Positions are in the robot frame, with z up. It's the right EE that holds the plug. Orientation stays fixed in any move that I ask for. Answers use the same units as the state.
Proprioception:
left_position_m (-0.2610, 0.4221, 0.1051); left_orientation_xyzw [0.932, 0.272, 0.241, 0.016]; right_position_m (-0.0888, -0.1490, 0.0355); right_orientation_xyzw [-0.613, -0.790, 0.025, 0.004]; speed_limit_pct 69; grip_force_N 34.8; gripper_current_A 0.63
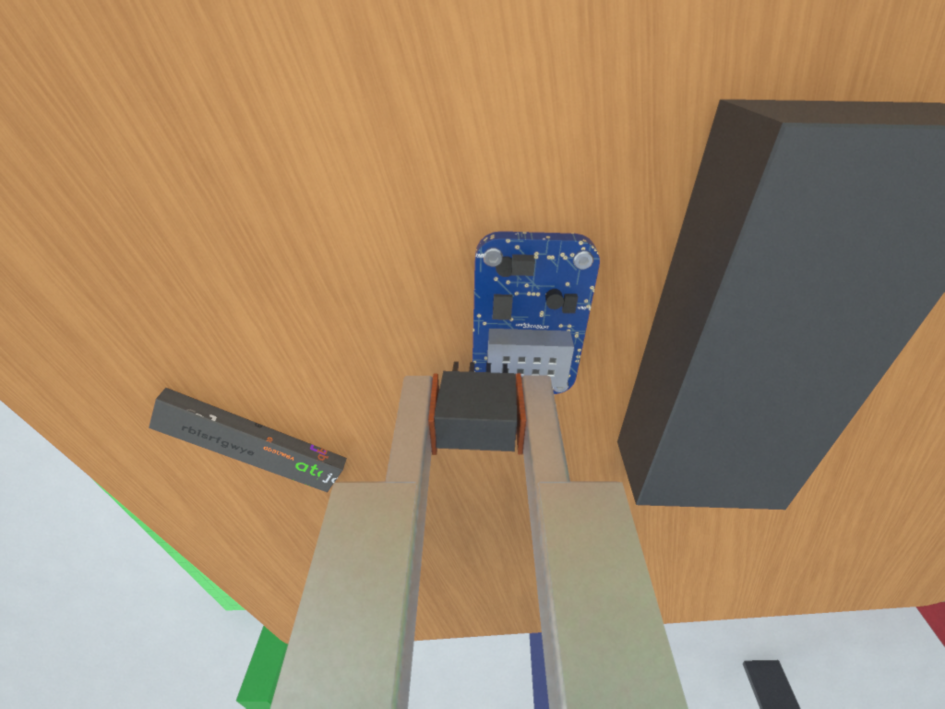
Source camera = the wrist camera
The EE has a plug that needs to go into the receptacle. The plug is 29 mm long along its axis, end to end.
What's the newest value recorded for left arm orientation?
[0.932, 0.272, 0.241, 0.016]

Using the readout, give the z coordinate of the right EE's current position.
0.0355

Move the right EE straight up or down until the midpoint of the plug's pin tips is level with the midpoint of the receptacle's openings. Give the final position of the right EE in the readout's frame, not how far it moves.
(-0.0888, -0.1490, 0.0286)

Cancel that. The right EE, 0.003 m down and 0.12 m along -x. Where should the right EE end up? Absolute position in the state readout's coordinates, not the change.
(-0.2088, -0.1490, 0.0325)
